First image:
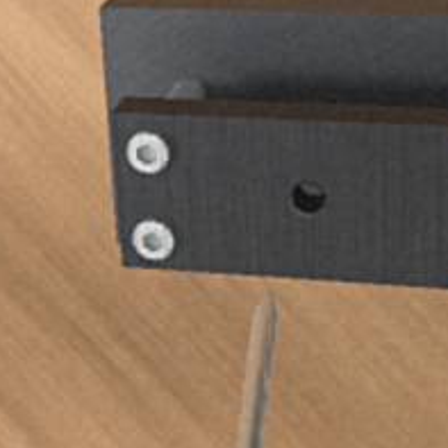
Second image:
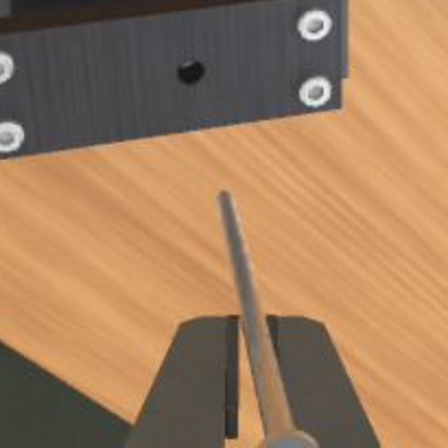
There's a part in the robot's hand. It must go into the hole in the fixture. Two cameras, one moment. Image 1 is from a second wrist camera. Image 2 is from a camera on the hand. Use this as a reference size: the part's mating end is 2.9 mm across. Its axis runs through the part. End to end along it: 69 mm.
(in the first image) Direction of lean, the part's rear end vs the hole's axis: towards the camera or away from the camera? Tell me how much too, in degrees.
14.1° away

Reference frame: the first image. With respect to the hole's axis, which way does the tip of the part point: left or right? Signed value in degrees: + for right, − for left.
-9.7

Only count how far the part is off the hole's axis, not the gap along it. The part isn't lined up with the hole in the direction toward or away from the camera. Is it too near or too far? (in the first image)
Too near
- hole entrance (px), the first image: [307, 200]
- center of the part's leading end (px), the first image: [268, 290]
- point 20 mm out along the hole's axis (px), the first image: [283, 265]
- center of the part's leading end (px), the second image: [222, 190]
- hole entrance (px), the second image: [190, 73]
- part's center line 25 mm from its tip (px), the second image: [238, 259]
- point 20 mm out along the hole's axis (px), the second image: [210, 135]
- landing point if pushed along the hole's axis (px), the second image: [190, 86]
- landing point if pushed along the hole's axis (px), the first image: [308, 183]

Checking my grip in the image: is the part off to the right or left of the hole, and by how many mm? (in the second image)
Left, 1 mm

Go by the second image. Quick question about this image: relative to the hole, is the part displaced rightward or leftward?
It's displaced leftward.
